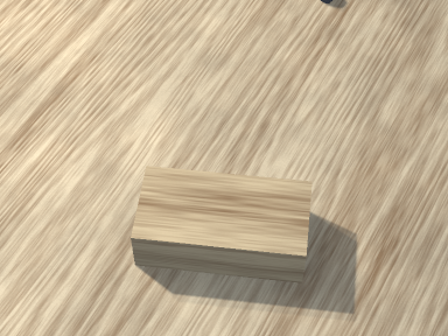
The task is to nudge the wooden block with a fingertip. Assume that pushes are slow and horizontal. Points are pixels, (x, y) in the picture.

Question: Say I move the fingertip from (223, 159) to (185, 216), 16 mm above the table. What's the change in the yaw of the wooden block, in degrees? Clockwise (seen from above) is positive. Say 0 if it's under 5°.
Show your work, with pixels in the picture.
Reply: In the picture, it goes mostly down.
The center of mass is at (223, 223).
The push's line passes left of the center of mass.
Pushing down, left of the center of mass, turns it counterclockwise.
Answer: -38
